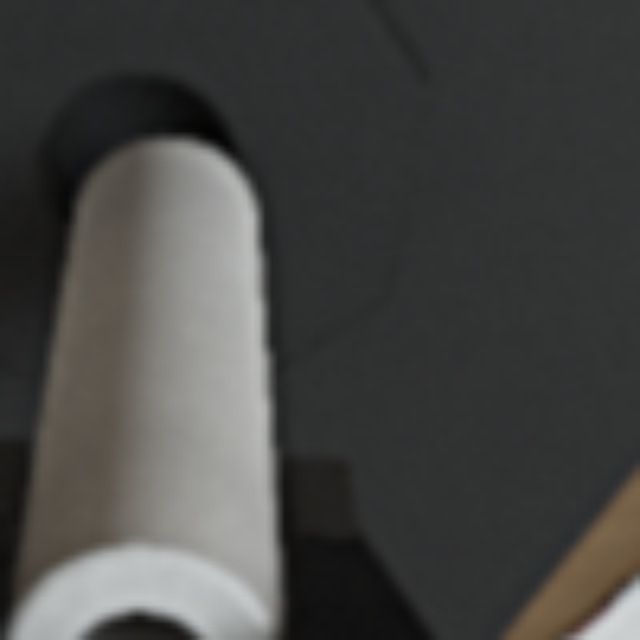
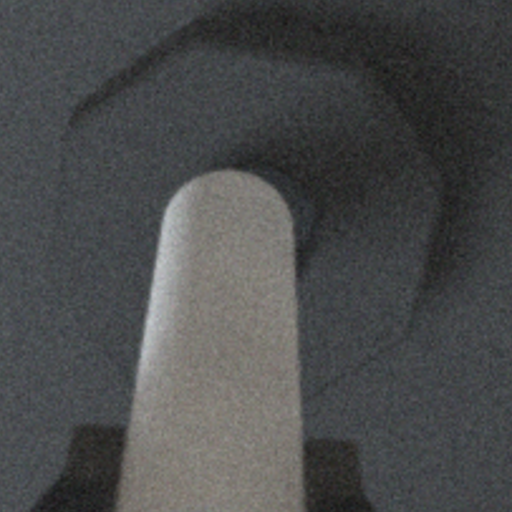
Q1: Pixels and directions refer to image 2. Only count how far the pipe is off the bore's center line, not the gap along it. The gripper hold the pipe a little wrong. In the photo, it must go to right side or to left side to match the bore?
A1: Right side
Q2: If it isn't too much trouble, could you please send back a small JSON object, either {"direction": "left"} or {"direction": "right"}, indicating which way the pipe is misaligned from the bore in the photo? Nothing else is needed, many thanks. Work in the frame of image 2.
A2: {"direction": "left"}
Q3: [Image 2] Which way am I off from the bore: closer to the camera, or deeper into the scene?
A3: Closer to the camera.
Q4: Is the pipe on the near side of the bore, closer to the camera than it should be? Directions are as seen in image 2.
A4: Yes
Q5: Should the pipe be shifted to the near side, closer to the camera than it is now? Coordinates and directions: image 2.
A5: No
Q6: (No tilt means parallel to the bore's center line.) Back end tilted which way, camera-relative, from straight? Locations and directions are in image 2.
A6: Away from the camera.
